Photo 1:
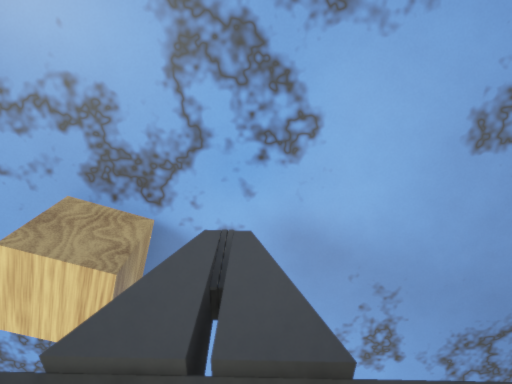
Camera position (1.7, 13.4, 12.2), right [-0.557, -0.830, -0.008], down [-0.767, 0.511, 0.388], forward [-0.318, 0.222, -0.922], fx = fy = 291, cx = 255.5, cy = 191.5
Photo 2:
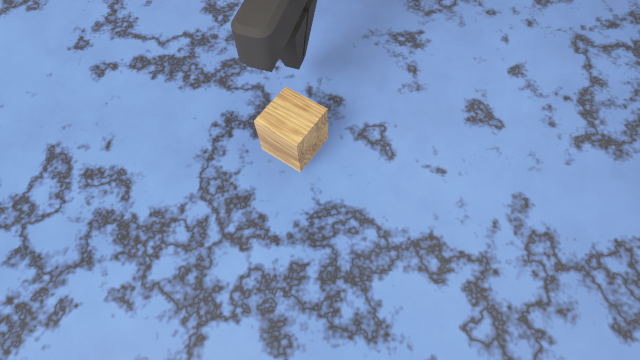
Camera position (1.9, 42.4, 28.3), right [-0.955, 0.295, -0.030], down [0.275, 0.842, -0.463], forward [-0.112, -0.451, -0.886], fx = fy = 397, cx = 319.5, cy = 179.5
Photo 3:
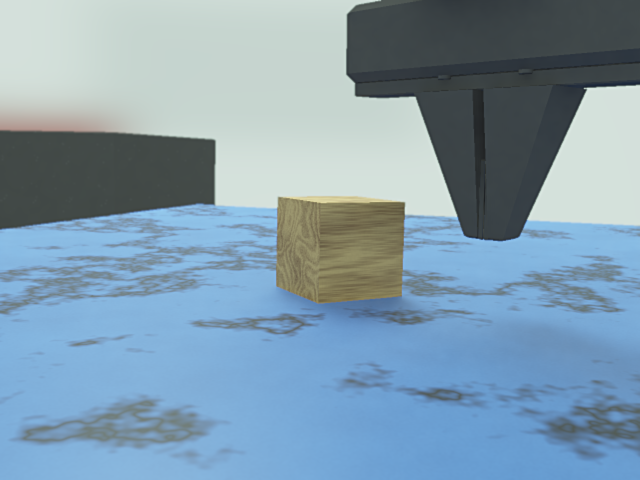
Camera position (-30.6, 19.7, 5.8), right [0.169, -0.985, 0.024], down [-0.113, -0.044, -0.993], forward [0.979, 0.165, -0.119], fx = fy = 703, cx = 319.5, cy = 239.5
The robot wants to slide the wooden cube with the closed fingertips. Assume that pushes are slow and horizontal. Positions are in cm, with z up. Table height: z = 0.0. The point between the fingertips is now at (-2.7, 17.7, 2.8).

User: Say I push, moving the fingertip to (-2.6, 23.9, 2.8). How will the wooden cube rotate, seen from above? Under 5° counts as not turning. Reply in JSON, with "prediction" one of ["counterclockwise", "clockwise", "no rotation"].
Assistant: {"prediction": "clockwise"}
